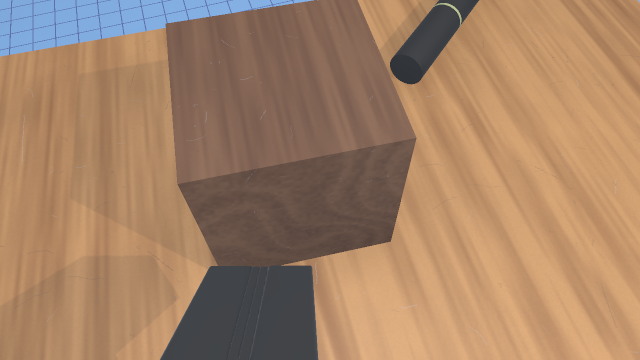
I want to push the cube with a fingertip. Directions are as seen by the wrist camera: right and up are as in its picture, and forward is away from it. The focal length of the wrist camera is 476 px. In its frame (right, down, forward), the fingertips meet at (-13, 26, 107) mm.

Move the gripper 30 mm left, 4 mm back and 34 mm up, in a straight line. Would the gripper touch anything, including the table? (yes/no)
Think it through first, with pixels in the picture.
Path of the gripper's tip: (262, 294) to (119, 139)
Height above the table: 56 mm to 79 mm
Nothing is in the way.
Answer: no

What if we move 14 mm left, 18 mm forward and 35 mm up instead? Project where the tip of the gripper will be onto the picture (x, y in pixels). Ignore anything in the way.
(217, 145)

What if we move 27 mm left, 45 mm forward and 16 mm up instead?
(195, 208)

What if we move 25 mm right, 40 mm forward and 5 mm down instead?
(360, 280)
